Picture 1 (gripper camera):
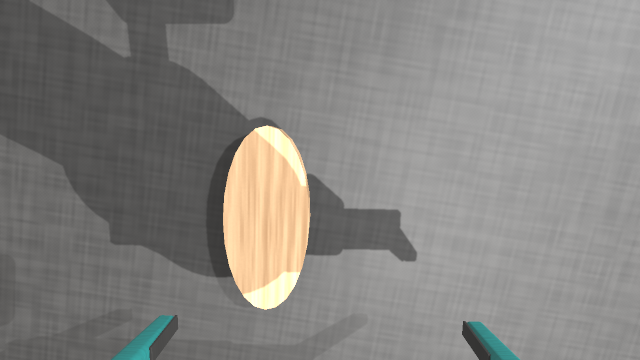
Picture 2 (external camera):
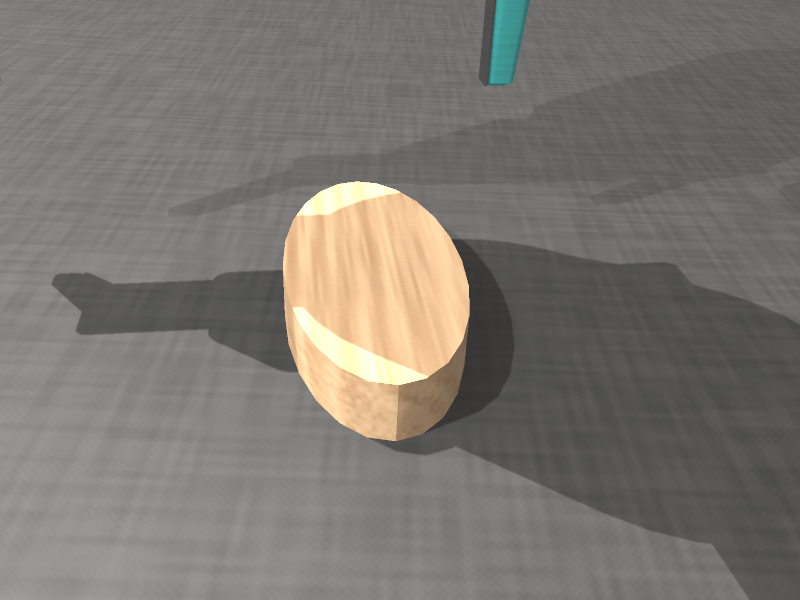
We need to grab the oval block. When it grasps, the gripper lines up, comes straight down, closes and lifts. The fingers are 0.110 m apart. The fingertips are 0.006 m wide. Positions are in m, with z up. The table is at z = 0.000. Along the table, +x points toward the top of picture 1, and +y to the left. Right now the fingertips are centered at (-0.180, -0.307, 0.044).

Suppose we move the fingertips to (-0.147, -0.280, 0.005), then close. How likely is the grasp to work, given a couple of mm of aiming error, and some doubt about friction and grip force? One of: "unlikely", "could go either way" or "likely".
likely

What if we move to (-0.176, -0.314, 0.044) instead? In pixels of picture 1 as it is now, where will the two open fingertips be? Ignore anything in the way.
(195, 311) and (480, 317)

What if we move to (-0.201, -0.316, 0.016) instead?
(224, 329) and (455, 334)
